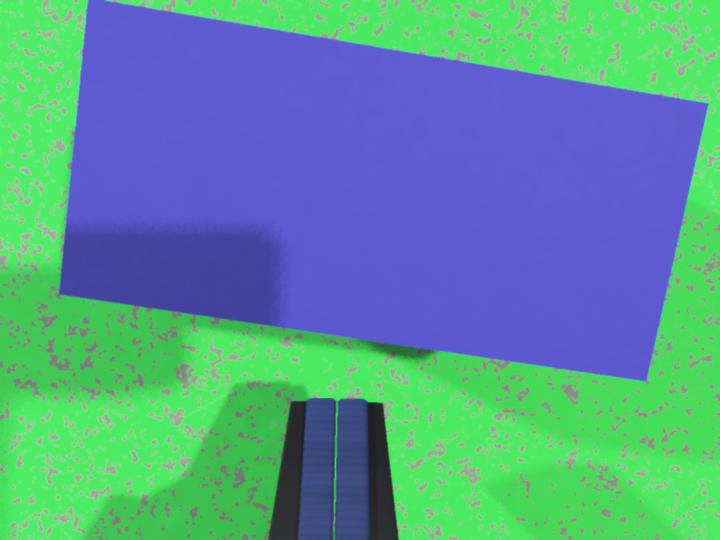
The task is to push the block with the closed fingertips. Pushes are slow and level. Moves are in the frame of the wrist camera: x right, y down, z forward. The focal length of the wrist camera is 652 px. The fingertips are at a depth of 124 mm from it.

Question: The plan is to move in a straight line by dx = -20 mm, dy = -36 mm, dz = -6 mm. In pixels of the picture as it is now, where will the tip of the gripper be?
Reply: (224, 234)

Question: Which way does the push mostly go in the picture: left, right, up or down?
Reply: up

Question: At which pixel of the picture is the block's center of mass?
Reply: (371, 194)

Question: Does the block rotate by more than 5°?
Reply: Yes

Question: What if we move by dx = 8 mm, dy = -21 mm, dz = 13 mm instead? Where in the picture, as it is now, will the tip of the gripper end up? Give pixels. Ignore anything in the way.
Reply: (376, 308)

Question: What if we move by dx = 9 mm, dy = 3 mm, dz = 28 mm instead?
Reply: (377, 408)
